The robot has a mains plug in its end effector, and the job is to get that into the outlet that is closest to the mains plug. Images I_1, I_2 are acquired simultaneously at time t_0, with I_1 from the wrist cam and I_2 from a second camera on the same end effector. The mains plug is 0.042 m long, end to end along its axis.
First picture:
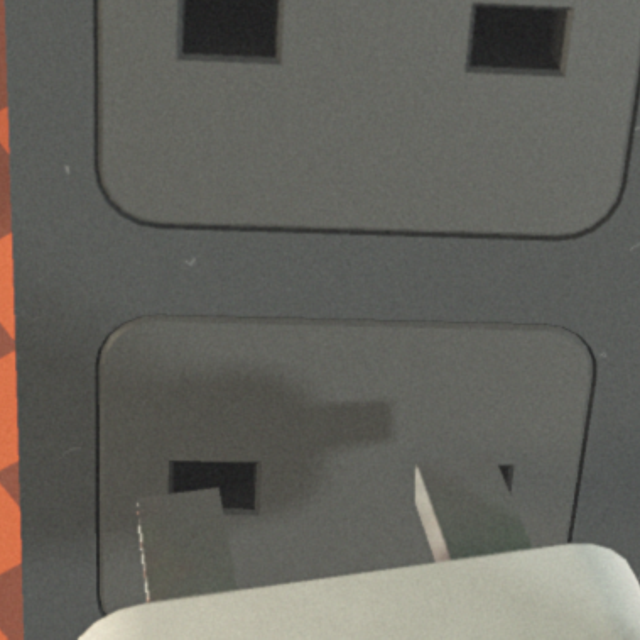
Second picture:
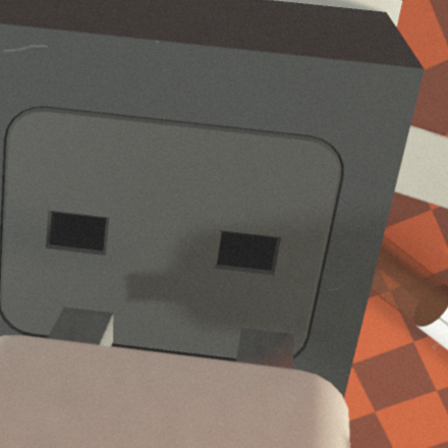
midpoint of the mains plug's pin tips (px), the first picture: (317, 490)
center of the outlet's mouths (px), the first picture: (341, 489)
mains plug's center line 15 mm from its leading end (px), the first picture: (353, 623)
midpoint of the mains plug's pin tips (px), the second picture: (176, 332)
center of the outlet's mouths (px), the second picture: (161, 243)
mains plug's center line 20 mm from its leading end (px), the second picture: (149, 424)
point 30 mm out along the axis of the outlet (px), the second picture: (151, 382)
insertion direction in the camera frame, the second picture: [0.10, -0.44, 0.89]
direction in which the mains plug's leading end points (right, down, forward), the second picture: [0.22, -0.36, 0.91]
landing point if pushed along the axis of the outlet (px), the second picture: (178, 290)
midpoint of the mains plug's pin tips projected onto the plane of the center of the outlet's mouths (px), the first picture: (312, 422)

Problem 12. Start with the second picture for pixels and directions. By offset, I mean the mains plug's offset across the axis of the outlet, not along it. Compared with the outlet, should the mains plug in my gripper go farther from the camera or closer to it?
It should go closer to the camera.

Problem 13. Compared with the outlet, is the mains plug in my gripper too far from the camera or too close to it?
It's too far from the camera.

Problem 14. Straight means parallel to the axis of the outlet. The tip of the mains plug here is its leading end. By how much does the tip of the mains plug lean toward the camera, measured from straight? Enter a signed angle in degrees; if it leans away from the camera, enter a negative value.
-4°

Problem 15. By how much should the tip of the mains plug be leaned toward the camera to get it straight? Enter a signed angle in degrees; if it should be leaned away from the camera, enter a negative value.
4°

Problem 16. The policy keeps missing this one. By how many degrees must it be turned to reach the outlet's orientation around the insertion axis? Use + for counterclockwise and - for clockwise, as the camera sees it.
-4°

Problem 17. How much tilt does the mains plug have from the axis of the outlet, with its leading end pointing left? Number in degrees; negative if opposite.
-7

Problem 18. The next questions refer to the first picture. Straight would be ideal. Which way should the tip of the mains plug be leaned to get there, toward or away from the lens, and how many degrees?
Away from the lens, 5°

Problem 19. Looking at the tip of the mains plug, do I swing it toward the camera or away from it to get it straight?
Away
